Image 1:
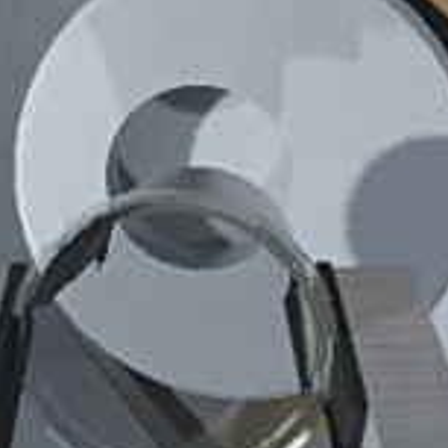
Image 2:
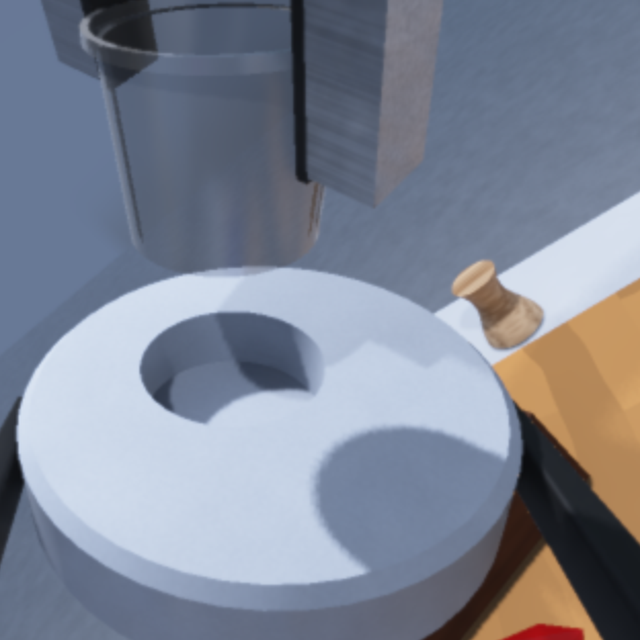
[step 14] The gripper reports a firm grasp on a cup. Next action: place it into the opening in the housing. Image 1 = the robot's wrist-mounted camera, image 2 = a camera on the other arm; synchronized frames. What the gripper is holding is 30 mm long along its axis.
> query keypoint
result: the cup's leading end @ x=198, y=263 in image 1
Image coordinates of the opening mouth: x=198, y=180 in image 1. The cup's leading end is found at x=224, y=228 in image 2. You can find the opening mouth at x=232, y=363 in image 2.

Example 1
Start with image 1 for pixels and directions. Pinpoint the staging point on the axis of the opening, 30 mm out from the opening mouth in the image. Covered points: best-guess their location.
x=178, y=231
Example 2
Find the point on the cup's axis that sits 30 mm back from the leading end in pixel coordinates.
x=171, y=354
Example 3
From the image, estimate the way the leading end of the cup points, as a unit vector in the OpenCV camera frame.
[0.17, -0.22, 0.96]
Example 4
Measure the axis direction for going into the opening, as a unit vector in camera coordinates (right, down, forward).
[0.17, -0.22, 0.96]
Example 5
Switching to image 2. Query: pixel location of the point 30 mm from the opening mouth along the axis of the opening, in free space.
x=230, y=210
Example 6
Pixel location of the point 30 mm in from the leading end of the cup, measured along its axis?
x=220, y=21
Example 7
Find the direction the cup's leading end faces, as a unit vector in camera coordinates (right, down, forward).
[0.03, 0.84, 0.54]
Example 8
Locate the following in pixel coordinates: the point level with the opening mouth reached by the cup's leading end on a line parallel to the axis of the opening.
x=226, y=383
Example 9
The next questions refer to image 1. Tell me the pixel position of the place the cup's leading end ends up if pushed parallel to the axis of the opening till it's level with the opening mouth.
x=214, y=207
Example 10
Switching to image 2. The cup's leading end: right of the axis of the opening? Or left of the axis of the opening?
Left
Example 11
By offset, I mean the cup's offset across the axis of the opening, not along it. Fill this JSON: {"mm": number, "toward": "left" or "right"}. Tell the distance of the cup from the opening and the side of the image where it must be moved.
{"mm": 1.0, "toward": "right"}
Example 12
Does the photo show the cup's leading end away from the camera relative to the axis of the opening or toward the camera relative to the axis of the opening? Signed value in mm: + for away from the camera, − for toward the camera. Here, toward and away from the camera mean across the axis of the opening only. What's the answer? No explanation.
-5.4
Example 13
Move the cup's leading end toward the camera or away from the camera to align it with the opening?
Away
